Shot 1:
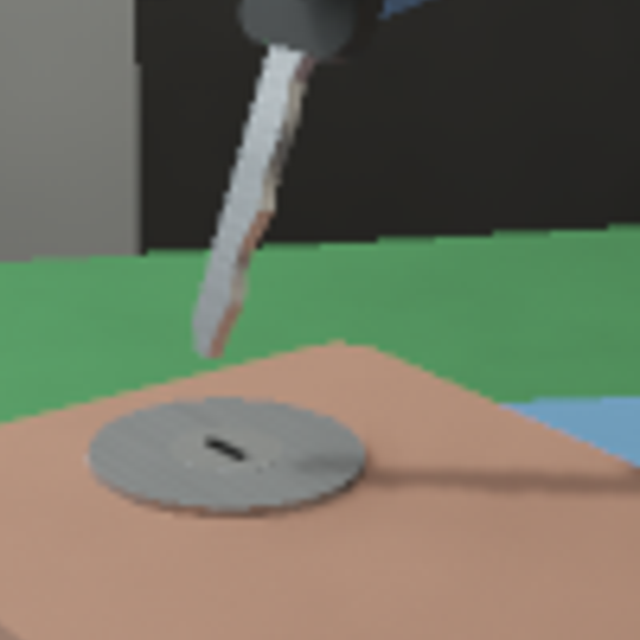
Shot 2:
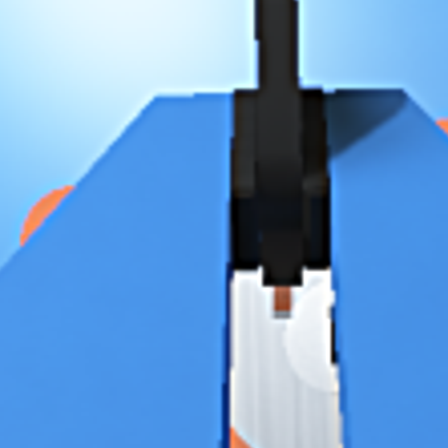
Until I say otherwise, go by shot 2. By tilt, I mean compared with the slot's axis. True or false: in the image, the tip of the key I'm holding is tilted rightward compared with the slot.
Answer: False
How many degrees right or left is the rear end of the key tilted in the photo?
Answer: 20° right.
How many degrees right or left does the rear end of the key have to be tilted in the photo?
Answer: 20° left.
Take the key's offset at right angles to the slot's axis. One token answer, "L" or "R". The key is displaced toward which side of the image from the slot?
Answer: L
